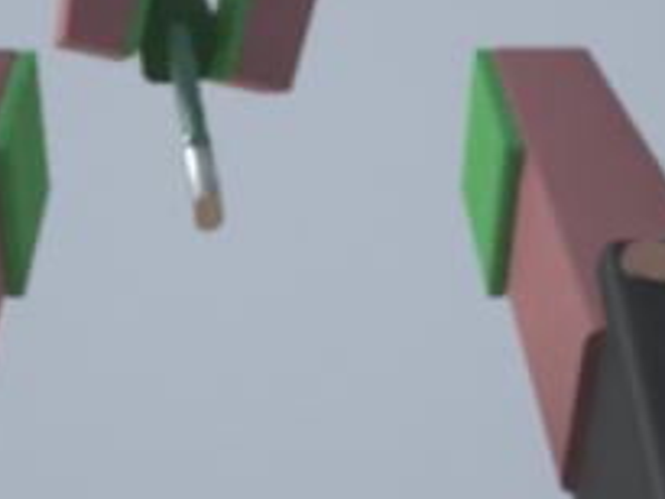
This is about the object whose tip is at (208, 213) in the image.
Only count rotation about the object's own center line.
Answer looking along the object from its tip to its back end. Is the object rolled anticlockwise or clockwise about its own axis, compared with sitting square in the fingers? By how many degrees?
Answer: anticlockwise, 19 degrees
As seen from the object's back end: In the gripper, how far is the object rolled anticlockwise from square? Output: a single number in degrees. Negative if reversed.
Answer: -19
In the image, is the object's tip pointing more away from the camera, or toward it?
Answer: toward
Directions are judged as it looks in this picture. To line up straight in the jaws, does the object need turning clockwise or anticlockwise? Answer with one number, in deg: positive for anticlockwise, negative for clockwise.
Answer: -19
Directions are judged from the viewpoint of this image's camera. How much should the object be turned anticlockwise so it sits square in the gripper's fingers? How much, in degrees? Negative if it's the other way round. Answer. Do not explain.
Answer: -19
